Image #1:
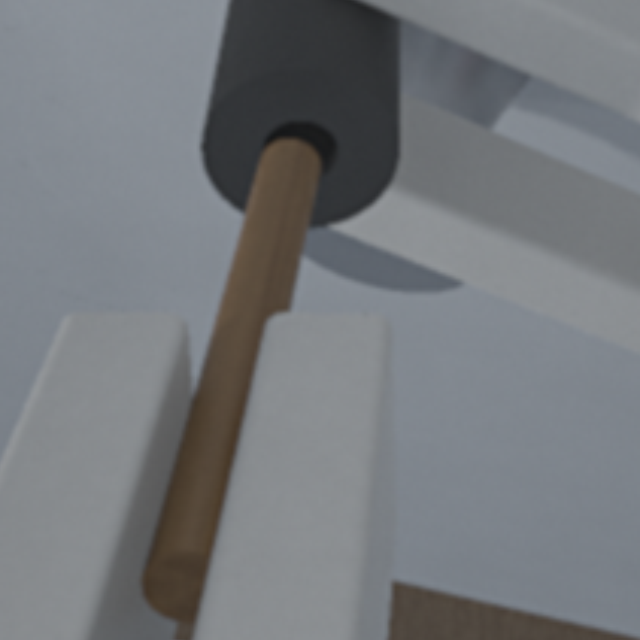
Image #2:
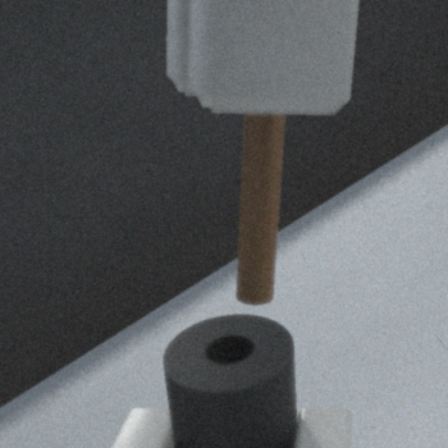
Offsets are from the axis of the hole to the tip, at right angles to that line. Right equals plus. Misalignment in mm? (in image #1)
-0.6 mm

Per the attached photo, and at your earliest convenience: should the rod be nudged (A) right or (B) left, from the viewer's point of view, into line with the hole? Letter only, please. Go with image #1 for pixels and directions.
A

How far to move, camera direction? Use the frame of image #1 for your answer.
3.3 mm away from the camera.

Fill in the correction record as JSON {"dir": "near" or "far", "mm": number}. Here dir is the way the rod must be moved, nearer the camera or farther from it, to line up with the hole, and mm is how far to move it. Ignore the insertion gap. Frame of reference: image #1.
{"dir": "far", "mm": 3.3}

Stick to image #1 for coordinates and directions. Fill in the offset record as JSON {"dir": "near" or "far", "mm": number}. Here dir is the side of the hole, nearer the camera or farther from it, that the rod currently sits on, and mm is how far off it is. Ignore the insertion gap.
{"dir": "near", "mm": 3.3}

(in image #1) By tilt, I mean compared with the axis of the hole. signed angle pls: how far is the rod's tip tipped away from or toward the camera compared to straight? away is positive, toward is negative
+7°

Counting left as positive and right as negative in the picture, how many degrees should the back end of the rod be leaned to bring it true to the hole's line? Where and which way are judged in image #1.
-4°

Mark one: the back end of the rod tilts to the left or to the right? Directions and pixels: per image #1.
left
